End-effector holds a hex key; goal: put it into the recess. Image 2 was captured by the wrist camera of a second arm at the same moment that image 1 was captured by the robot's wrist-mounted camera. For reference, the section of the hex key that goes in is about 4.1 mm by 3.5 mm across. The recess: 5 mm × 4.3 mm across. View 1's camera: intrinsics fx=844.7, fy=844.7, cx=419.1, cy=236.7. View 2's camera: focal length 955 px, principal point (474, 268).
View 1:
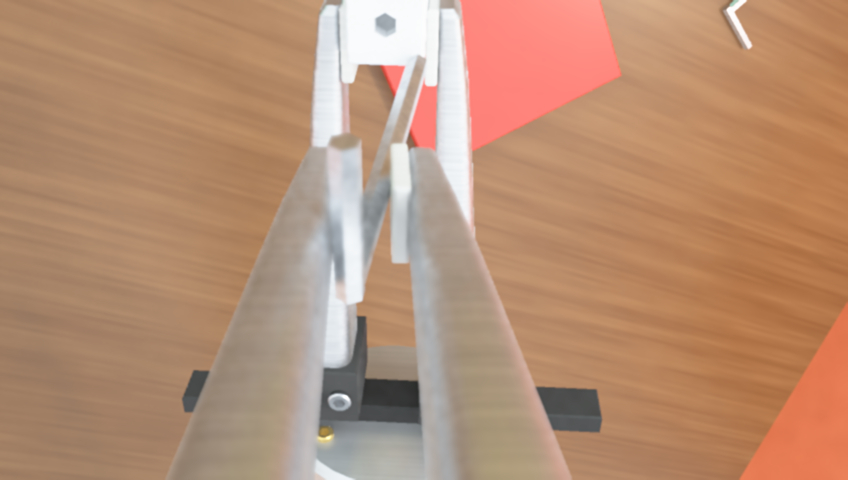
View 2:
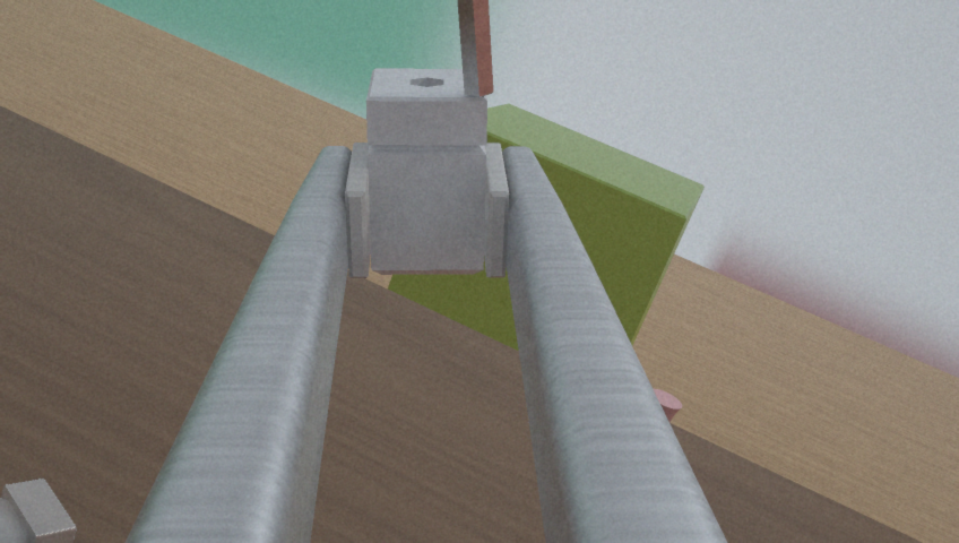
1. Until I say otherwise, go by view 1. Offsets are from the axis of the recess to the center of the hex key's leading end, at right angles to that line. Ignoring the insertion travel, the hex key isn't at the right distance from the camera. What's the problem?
It's too far from the camera.

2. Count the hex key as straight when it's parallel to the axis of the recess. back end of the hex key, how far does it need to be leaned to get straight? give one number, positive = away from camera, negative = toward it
-11°

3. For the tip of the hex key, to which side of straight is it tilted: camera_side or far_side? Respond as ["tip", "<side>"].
["tip", "camera_side"]

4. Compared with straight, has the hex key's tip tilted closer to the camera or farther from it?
Closer to the camera.

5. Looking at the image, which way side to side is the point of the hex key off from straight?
Right

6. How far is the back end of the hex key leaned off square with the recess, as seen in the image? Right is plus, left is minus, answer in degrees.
-3°

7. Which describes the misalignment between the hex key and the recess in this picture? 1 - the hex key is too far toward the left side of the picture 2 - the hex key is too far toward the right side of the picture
2
